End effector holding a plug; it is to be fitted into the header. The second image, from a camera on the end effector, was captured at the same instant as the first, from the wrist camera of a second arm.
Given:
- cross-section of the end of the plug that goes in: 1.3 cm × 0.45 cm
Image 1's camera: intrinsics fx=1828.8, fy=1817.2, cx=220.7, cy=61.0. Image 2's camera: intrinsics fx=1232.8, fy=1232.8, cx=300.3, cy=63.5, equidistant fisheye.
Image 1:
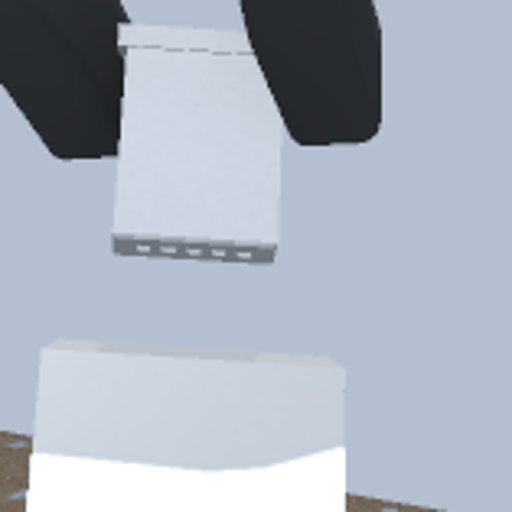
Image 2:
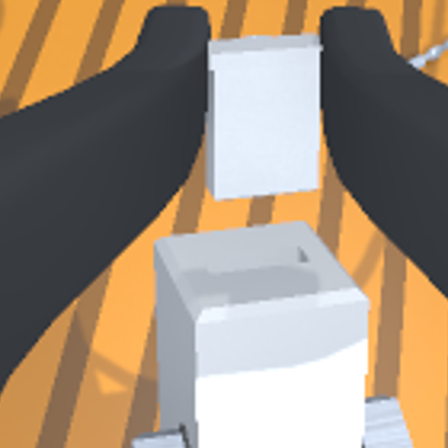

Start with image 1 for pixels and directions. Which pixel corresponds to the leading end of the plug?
[193, 251]
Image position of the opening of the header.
[185, 391]
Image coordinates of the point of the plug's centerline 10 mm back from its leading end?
[200, 137]
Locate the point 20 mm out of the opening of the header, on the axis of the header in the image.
[197, 159]
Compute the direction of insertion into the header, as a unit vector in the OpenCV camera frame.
[-0.04, 0.89, -0.46]
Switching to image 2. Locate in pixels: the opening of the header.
[255, 259]
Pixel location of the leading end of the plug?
[261, 189]
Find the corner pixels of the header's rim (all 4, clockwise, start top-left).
[200, 257], [298, 245], [310, 261], [209, 274]
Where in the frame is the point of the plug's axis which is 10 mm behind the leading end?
[262, 113]
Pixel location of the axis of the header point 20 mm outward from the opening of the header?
[256, 112]
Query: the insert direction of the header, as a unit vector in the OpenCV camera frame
[-0.02, 0.95, 0.30]
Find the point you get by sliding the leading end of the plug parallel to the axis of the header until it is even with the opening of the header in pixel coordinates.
[261, 267]
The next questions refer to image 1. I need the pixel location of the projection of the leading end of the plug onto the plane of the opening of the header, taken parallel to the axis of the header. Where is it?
[186, 382]
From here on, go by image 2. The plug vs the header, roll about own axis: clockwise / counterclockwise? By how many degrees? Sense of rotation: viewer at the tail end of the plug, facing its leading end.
1° clockwise
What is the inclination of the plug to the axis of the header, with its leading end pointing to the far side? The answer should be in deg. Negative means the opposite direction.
+1
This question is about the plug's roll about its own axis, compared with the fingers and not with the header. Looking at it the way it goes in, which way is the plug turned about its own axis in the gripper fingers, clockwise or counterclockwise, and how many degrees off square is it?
16° counterclockwise
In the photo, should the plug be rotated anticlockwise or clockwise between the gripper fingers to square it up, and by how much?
It should be rotated 16° clockwise between the fingers.
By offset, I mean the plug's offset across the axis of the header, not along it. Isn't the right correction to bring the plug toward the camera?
No
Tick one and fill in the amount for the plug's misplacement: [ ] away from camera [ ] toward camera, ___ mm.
Toward camera, 2 mm
